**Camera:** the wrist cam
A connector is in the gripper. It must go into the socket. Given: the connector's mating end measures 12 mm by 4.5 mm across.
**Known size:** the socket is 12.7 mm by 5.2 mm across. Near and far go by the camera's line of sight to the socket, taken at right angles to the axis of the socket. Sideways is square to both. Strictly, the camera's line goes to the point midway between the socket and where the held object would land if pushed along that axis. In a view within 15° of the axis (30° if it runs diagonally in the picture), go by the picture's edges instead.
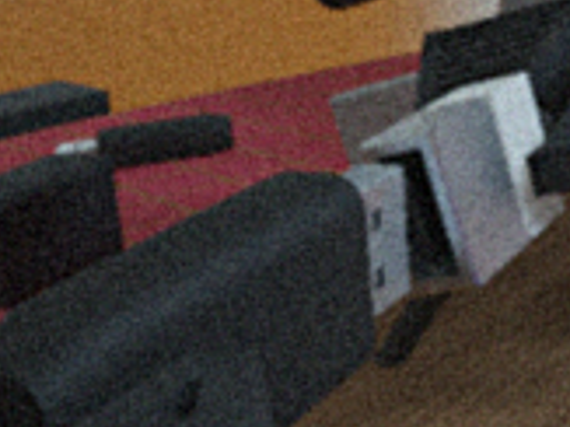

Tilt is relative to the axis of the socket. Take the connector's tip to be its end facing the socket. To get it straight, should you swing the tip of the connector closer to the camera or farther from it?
closer
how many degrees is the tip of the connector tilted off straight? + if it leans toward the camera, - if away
-2°
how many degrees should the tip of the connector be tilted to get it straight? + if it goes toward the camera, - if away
+2°
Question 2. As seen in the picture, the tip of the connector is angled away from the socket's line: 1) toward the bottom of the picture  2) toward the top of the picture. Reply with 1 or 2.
1
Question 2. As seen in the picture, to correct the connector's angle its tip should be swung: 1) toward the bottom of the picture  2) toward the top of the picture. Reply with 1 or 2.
2
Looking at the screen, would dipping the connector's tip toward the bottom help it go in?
No
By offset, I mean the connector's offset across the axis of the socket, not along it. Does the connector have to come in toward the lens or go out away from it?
in
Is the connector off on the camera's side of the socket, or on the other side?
the other side
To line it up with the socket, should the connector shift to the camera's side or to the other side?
the camera's side
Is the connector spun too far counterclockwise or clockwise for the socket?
Clockwise
